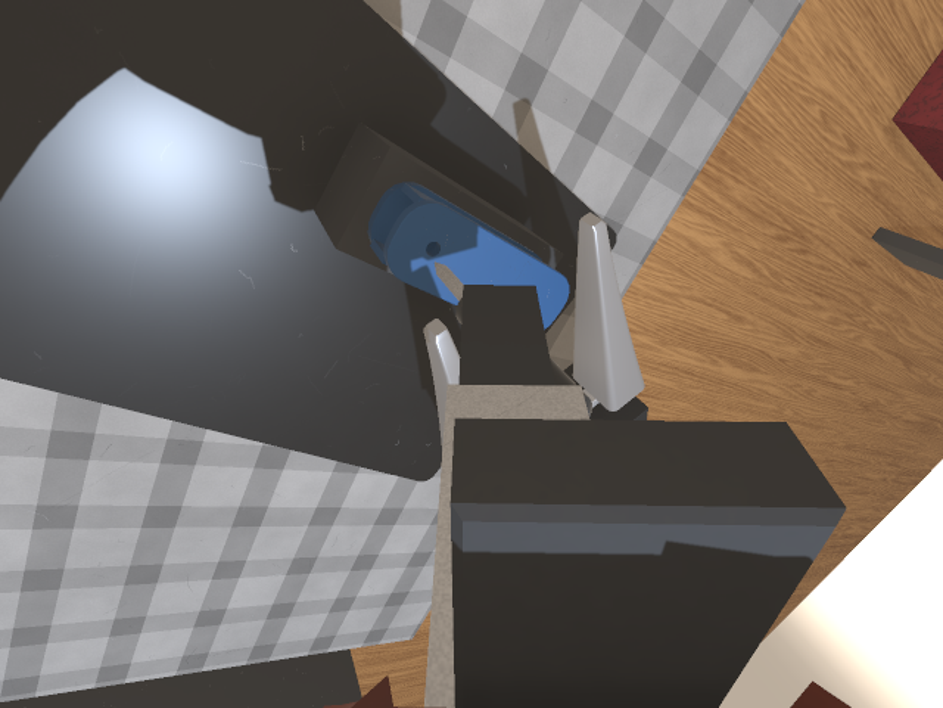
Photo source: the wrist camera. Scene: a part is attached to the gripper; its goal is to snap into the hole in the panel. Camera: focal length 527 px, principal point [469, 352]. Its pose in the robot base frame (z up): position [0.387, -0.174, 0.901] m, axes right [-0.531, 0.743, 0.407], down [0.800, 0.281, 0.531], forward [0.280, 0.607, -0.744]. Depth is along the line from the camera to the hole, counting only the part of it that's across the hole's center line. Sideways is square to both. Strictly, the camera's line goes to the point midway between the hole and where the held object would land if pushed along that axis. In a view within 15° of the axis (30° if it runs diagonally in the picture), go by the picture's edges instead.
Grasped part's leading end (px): [435, 262]
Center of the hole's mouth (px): [433, 249]
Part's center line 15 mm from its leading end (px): [451, 281]
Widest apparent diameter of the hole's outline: 16 px
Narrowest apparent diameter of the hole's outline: 14 px
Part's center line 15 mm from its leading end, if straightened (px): [451, 281]
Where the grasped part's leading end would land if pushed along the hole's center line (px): [424, 251]
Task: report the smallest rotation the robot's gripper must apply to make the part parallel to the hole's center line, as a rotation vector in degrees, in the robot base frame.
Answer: [0, 0, 0]
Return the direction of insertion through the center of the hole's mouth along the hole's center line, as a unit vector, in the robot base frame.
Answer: [0.00, 0.00, -1.00]
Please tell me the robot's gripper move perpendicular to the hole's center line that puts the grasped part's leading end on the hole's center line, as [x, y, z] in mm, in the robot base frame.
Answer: [-2.1, 2.5, 0.0]
